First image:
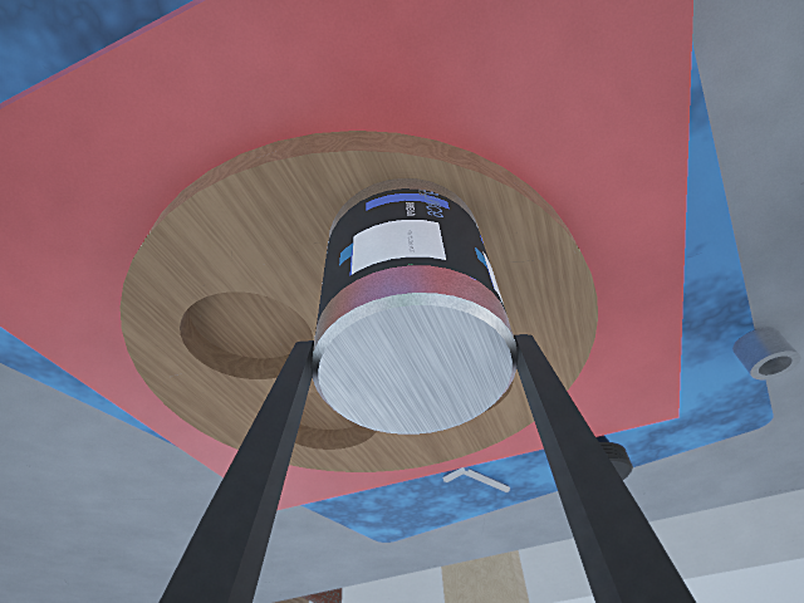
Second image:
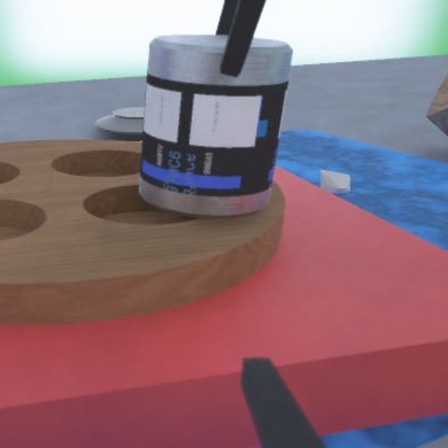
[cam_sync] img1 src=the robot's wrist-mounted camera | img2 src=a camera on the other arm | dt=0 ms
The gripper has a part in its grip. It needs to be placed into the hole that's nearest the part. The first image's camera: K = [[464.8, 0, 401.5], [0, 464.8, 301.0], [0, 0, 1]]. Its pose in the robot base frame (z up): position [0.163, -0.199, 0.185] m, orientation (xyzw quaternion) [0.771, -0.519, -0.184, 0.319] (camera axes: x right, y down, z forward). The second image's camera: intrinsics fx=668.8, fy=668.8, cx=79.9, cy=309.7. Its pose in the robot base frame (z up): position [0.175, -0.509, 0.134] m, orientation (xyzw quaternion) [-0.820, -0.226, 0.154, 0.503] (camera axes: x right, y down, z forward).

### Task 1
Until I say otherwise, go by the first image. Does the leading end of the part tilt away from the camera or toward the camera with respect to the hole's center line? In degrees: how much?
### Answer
3 degrees away
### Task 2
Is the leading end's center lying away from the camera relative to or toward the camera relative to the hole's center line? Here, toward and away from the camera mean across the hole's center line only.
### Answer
Toward
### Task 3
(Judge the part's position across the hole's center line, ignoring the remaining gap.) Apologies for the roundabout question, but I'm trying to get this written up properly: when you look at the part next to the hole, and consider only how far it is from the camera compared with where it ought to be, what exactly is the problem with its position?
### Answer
It's too close to the camera
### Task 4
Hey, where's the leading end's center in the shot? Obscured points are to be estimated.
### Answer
[403, 245]
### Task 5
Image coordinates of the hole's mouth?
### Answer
[404, 288]
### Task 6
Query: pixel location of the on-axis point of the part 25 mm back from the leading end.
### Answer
[407, 287]
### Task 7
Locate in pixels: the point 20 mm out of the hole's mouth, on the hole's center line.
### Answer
[406, 324]
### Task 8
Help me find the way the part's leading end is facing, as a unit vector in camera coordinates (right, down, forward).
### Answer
[-0.05, -0.64, 0.76]
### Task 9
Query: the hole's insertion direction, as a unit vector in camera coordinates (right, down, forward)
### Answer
[-0.05, -0.68, 0.73]
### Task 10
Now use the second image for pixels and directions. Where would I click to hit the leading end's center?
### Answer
[202, 198]
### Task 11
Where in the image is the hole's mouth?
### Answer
[148, 203]
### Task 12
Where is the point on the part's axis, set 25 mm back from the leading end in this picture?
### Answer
[209, 140]
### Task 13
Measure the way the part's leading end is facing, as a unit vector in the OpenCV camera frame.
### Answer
[-0.03, 0.89, 0.45]
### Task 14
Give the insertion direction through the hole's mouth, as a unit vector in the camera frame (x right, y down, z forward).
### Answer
[0.02, 0.89, 0.45]
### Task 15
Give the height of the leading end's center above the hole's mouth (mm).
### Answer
2.3
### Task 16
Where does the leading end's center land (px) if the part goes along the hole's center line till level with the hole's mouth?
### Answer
[202, 203]
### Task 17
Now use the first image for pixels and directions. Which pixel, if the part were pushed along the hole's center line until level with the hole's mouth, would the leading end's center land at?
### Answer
[403, 241]
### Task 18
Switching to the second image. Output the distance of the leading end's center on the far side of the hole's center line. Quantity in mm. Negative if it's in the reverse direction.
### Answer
0.0
